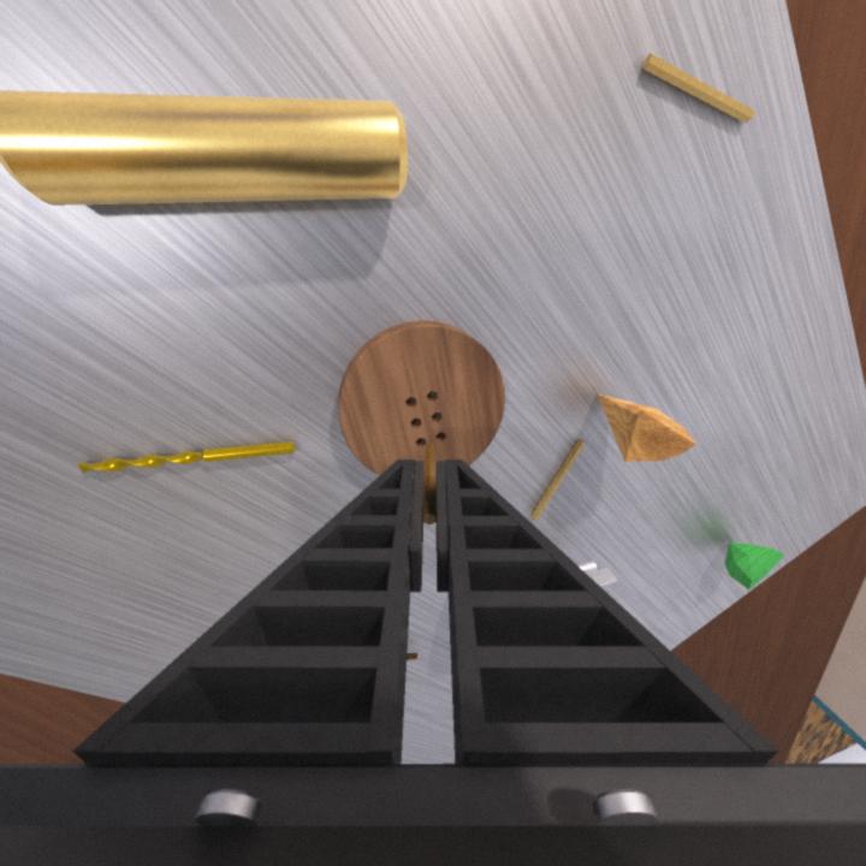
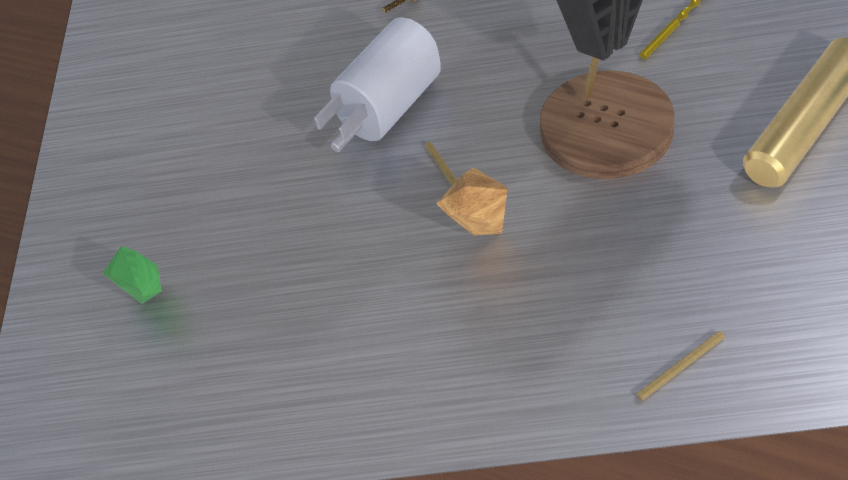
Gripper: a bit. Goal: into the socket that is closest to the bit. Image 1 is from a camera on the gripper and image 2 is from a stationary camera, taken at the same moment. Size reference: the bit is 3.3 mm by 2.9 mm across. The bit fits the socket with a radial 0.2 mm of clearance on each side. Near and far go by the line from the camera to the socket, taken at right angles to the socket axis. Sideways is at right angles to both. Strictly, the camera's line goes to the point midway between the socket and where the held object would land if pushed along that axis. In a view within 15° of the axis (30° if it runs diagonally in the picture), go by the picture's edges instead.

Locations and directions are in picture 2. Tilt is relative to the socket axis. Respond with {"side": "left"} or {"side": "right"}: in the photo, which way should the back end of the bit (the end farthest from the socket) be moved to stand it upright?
{"side": "left"}
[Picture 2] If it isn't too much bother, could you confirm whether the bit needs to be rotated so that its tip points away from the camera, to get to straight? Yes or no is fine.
Yes
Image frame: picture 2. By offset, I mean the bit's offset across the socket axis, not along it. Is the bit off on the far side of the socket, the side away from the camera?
No
